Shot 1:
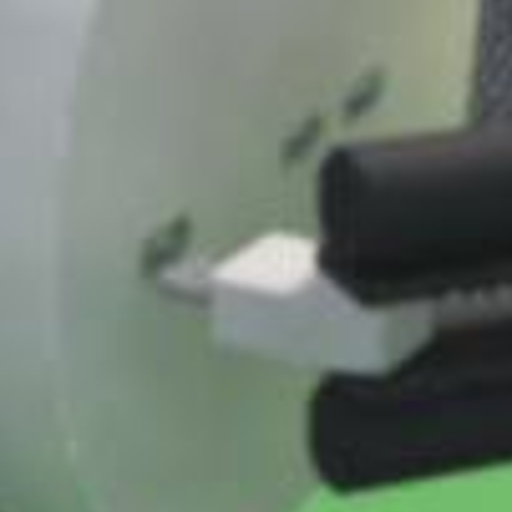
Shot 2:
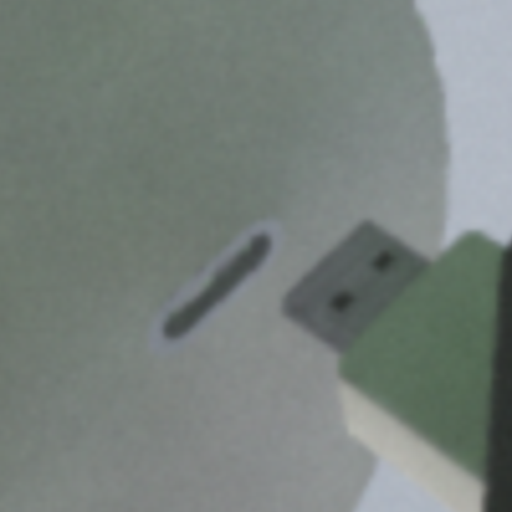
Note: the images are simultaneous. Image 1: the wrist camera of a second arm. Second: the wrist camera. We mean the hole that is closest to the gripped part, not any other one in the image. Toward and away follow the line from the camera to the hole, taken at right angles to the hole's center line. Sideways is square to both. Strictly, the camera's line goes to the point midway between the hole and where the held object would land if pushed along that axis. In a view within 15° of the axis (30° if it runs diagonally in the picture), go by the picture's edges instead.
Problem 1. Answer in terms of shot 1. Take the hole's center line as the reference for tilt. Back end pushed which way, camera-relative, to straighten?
Away from the camera.
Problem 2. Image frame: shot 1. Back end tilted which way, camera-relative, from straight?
Toward the camera.
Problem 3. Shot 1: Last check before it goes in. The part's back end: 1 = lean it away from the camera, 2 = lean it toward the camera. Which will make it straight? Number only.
1
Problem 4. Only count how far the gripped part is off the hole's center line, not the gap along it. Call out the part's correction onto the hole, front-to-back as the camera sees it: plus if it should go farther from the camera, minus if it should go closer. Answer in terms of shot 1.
+4.5 mm
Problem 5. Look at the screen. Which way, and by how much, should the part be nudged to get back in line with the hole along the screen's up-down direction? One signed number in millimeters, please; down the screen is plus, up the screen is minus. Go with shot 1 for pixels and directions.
-2.3 mm
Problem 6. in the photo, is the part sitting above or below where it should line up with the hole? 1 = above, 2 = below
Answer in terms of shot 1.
2
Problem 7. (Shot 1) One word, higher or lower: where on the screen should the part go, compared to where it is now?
higher
